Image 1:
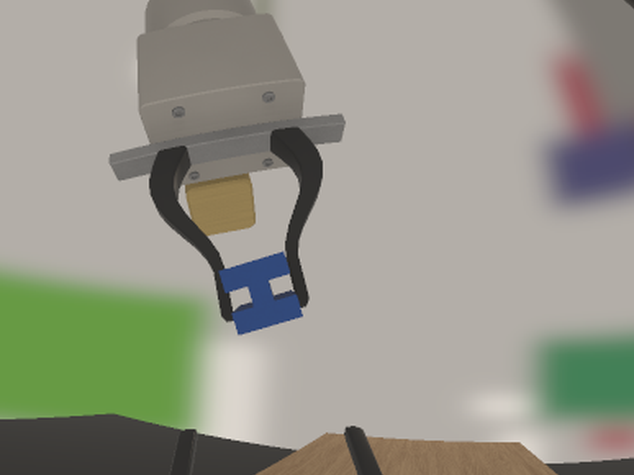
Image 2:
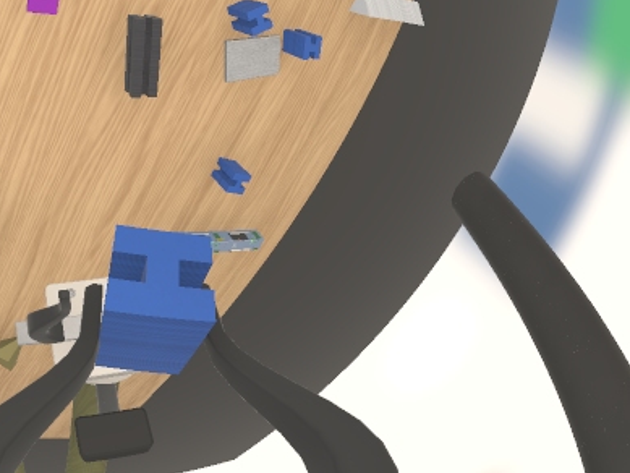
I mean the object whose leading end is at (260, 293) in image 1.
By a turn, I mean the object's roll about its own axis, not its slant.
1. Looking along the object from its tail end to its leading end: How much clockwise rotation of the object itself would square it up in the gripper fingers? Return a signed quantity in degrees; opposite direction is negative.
-6
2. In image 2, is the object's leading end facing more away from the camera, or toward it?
Away
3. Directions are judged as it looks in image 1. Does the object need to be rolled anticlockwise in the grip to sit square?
No
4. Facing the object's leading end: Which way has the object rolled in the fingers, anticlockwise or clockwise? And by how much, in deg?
Anticlockwise, 6 degrees
